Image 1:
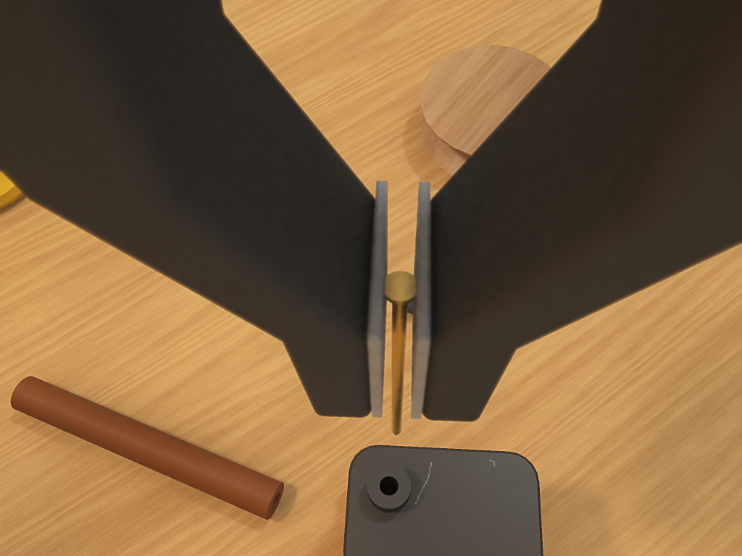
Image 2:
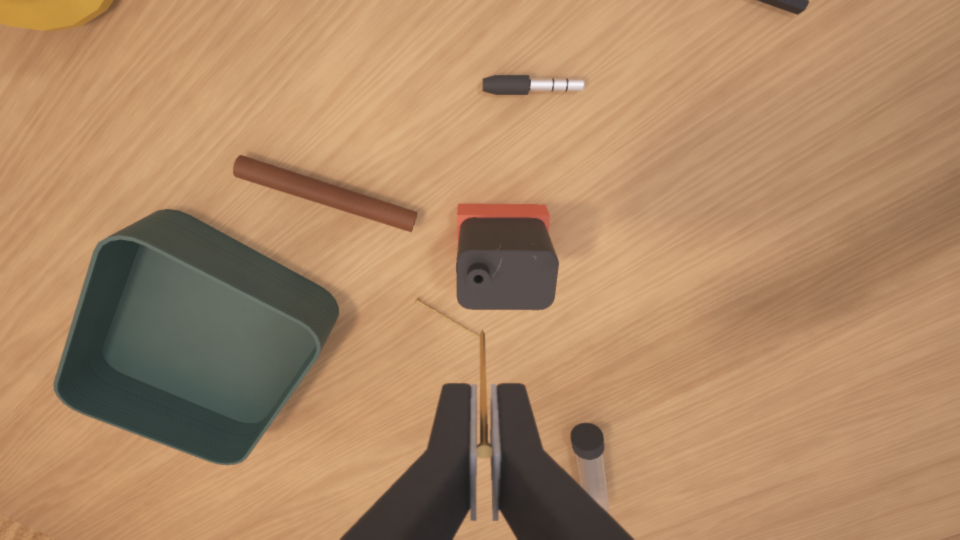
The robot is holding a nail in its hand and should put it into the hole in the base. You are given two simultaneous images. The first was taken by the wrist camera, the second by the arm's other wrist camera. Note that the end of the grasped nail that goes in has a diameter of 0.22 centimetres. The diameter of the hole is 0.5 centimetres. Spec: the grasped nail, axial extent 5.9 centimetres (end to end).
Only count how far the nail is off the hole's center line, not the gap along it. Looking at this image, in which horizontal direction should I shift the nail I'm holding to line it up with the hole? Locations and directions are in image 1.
To the left.

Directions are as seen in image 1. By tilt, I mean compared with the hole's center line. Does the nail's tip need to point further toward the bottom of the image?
No

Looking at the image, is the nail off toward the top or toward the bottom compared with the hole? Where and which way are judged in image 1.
It's off toward the top of the image.
